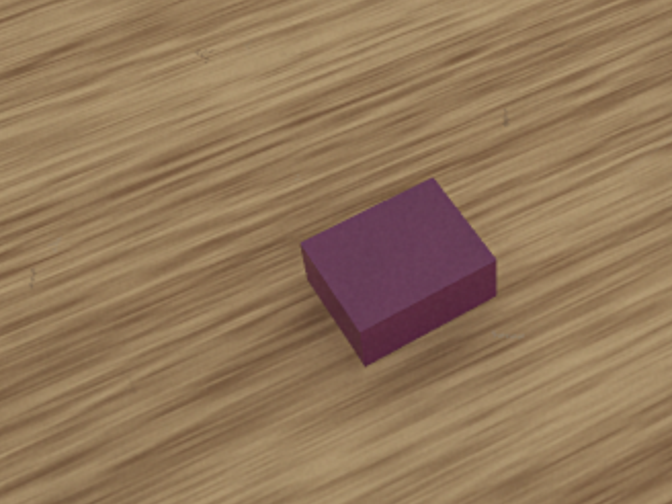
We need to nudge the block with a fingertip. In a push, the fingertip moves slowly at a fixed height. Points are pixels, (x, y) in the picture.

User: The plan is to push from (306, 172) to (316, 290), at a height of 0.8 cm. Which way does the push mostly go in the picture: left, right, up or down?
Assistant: down

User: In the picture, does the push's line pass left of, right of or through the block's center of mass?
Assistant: Left of it

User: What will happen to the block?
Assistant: It slides, and turns counterclockwise by about 35° (seen from above).
